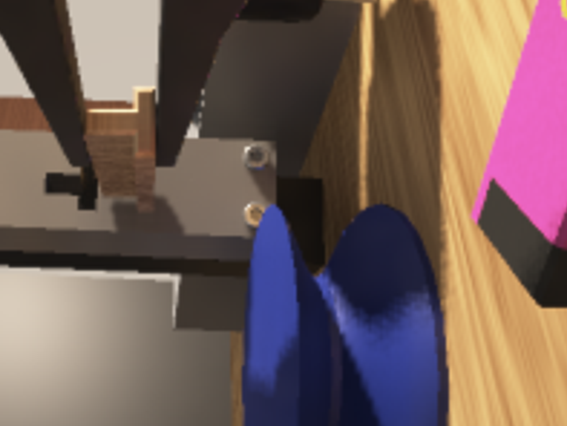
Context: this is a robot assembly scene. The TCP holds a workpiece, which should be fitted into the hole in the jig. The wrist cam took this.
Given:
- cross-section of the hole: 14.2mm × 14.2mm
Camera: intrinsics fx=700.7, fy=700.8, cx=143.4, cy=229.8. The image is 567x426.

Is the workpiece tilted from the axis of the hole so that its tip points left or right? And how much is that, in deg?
1.5° right
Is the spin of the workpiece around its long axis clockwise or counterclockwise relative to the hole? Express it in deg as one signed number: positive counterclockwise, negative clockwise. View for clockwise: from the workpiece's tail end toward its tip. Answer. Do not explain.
2.6
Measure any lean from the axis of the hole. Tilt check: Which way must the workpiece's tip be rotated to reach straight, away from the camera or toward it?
The tip must be rotated 6.5° toward the camera.
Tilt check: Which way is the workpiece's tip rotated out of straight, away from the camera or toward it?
The tip is rotated 6.5° away from the camera.
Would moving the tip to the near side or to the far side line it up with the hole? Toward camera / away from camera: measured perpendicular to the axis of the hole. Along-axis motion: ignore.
Far side
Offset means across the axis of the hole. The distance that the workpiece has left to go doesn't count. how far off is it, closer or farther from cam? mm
closer, 4.1 mm
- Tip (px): (128, 187)
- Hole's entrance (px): (71, 184)
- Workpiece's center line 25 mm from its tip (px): (125, 164)
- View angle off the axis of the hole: 20.2°
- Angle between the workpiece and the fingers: 6.7°
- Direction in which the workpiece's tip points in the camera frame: [0.00, 0.16, 0.99]
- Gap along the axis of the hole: 0.0008 m
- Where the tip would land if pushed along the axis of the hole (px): (128, 188)
